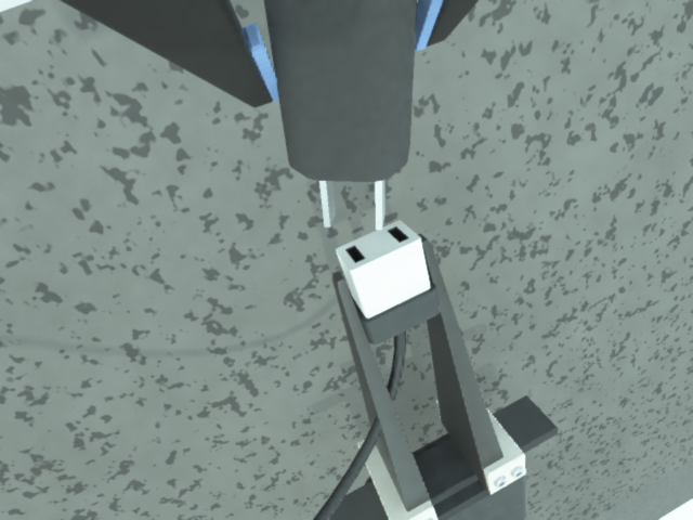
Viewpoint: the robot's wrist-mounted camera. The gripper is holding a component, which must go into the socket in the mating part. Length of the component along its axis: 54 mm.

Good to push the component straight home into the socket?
Not yet. Tilt the component's tail end 13° to the left and 3° further from the camera, pivoting on its leading end. Twist it 31° anticlockwise, as seen from its tail end. Move the component 3.8 mm to the right and 1.1 mm further from the camera. Then slide it straight in.

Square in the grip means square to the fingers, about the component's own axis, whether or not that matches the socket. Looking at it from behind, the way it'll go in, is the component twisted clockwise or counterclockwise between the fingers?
clockwise

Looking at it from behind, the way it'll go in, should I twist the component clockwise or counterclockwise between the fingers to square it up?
counterclockwise

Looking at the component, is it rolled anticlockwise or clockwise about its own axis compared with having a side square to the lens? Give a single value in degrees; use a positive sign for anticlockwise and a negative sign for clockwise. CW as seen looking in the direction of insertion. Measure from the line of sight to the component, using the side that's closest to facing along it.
-11
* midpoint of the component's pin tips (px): [354, 222]
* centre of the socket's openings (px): [376, 244]
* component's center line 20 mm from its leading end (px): [351, 144]
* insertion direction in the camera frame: [0.27, 0.78, 0.56]
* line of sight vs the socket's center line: 57°
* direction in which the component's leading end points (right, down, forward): [0.05, 0.80, 0.60]
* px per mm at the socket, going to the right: 3.8
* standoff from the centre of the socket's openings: 8.6 mm
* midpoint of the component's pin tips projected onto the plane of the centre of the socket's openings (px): [363, 250]
